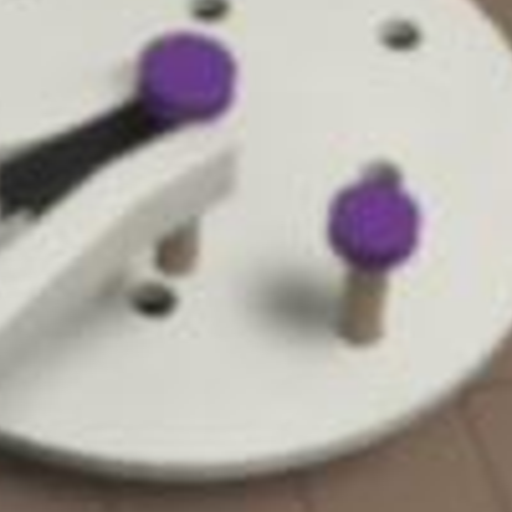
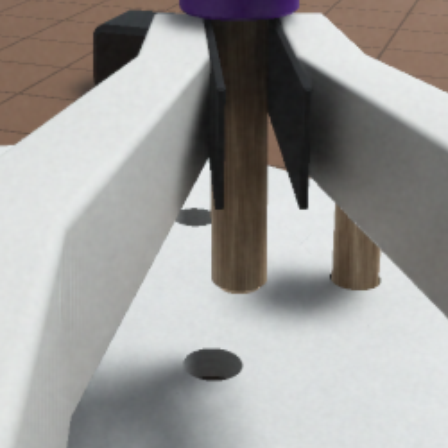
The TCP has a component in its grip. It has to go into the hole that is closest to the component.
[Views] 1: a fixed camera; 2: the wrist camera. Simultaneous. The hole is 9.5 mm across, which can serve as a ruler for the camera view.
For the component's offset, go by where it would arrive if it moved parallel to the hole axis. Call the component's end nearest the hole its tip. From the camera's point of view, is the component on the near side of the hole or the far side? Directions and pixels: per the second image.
The far side.

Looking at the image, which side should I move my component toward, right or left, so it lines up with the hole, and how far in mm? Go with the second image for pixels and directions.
Left, 3.9 mm

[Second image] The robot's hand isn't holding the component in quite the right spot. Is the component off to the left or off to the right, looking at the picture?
It's off to the right.
